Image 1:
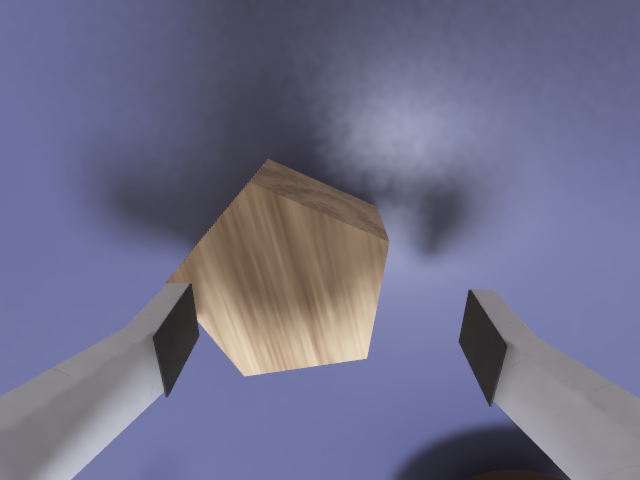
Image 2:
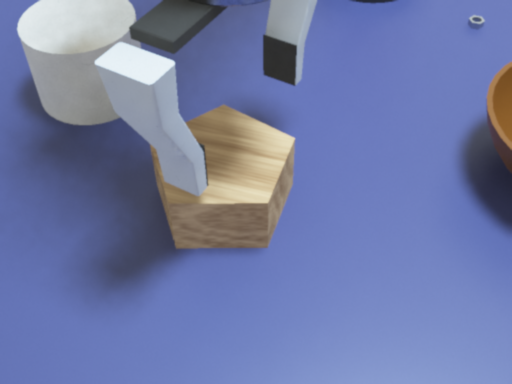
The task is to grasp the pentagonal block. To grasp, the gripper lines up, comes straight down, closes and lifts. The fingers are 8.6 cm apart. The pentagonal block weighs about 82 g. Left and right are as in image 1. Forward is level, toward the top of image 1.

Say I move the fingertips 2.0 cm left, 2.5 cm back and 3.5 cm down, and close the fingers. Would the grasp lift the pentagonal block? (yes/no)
yes
